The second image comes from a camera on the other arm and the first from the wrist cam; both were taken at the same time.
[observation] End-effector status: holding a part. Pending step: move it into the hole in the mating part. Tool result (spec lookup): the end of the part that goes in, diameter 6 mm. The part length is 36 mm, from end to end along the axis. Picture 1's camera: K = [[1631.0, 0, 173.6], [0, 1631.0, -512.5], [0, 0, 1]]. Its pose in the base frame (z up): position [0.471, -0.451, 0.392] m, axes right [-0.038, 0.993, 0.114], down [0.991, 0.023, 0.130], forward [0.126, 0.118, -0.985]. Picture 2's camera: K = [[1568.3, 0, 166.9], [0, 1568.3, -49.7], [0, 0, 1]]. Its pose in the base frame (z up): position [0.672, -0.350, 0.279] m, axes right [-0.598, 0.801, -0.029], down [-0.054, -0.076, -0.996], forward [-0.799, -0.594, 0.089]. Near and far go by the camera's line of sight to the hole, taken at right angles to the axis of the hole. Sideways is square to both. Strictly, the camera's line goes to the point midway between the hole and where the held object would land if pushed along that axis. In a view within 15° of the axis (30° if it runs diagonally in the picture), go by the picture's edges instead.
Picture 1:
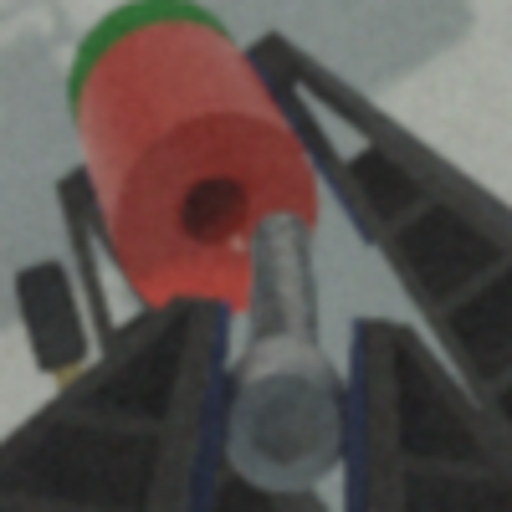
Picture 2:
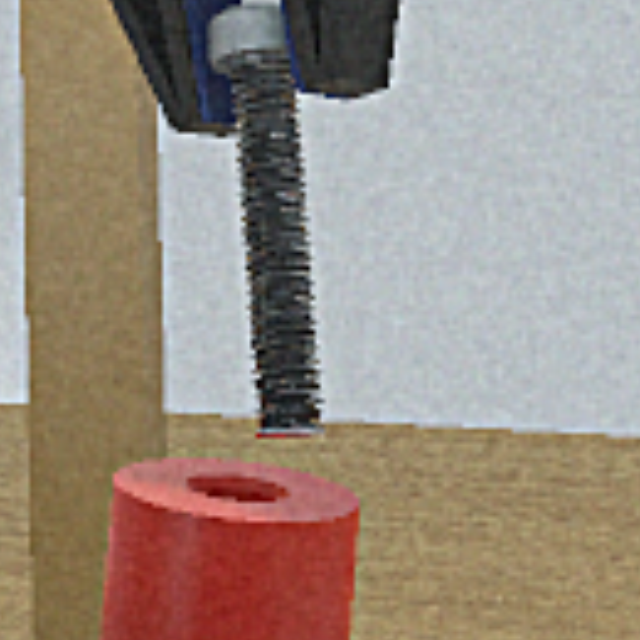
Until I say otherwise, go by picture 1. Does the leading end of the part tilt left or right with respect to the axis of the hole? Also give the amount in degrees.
10 deg right
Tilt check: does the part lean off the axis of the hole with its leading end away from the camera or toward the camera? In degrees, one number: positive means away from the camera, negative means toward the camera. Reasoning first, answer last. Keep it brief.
Leading end at (282, 242)
30 mm back along its center line: (284, 390)
If it were straight, that would be at (387, 439)
The difference has a component of 84.5 px toward the camera
At about 11.95 px/mm, that's 84.5 / 11.95 = 7.1 mm
Its back end leans asin(7.1 / 30) = 14° that way, so its leading end points away from the camera
Answer: 14
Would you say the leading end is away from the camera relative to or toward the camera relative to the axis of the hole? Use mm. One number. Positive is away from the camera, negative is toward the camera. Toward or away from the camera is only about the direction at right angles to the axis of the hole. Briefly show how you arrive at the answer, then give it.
Picture 1: leading end at (282, 242), hole at (217, 215)
Picture 2: leading end at (291, 436), hole at (236, 487)
Let g be the gap along the axis, d the offset away from picture 1's camera, and s the offset to the right in picture 1
s ≈ 4.4 mm
In picture 1 it looks 4.8 mm out along the axis: 0.5 g + 0.87 d - 0.02 s = 4.8
In picture 2 it looks 4.4 mm out along the axis: 0.97 g - 0.22 d - 0.02 s = 4.4
Solving: g = 5.2 mm, d = 2.6 mm
Answer: 2.6
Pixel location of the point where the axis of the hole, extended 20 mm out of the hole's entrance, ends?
(271, 330)
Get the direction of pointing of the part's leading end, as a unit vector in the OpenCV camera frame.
[0.06, 0.08, 0.99]
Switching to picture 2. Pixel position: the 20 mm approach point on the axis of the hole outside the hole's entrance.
(256, 245)
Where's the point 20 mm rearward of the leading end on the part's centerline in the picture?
(272, 193)
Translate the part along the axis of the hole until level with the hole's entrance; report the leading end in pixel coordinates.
(286, 502)
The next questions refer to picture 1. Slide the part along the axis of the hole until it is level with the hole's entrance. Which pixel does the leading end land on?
(268, 214)
